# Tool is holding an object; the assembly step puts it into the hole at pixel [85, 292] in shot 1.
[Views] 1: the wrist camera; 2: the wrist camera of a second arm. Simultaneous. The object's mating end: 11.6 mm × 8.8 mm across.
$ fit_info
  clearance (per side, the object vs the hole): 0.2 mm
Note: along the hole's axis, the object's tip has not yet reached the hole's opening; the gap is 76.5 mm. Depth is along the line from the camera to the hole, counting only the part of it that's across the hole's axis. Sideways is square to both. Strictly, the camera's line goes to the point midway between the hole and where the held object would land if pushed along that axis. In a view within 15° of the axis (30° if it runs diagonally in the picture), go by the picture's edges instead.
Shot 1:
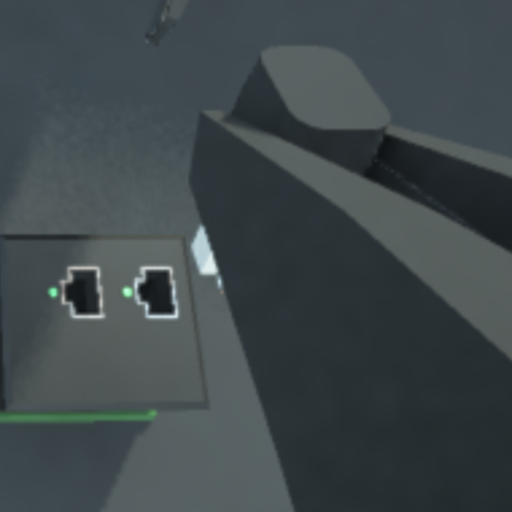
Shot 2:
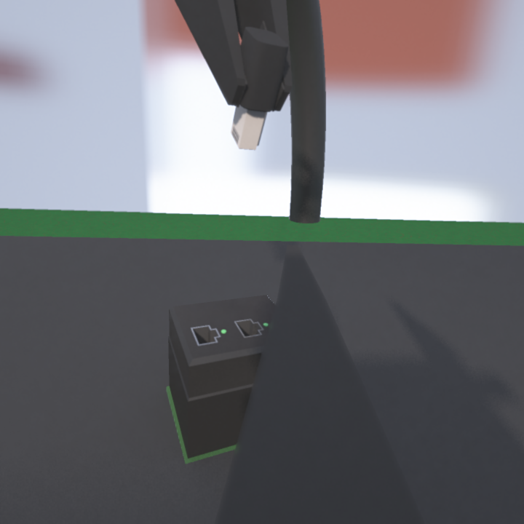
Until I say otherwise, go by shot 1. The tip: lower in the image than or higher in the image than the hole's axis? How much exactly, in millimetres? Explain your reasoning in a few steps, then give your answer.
Tip at (231, 260), hole at (85, 292)
Gap along the axis ≈ 76.5 mm
Pushed straight in, it lands at (105, 320)
Its miss has a component of 34.5 px down in the image
Scale that way ≈ 4.05 px/mm
Offset = 34.5 / 4.05 = 8.5 mm
=> Lower, 8.5 mm
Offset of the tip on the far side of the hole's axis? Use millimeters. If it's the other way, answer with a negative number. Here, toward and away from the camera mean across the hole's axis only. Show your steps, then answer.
Shot 1: tip at (231, 260), hole at (85, 292)
Shot 2: tip at (242, 141), hole at (247, 328)
Let g be the gap along the axis, d the offset away from shot 1's camera, and s the offset downward in shot 1
s ≈ 8.5 mm
In shot 1 it looks 20.8 mm out along the axis: 0.27 g + 0.96 d - 0.08 s = 20.8
In shot 2 it looks 67.2 mm out along the axis: 0.84 g - 0.42 d + 0.34 s = 67.2
Solving: g = 76.9 mm, d = 0.7 mm
=> 0.7
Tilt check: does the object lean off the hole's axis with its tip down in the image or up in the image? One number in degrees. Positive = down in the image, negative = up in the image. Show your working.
Tip at (231, 260)
30 mm back along its center line: (307, 114)
If it were straight, that would be at (347, 206)
The difference has a component of 101.0 px up in the image
At about 9.12 px/mm, that's 101.0 / 9.12 = 11.1 mm
Its rear end leans asin(11.1 / 30) = 22° that way, so its tip points down in the image
=> 22
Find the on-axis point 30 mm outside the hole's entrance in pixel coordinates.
(116, 270)
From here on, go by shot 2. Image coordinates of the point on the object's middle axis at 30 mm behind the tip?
(262, 53)
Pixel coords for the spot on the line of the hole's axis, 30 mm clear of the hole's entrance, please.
(252, 264)
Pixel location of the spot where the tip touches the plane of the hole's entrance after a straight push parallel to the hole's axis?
(232, 320)
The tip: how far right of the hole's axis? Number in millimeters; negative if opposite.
-6.8
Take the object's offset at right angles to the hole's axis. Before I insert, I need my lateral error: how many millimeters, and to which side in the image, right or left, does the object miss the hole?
6.8 mm, left
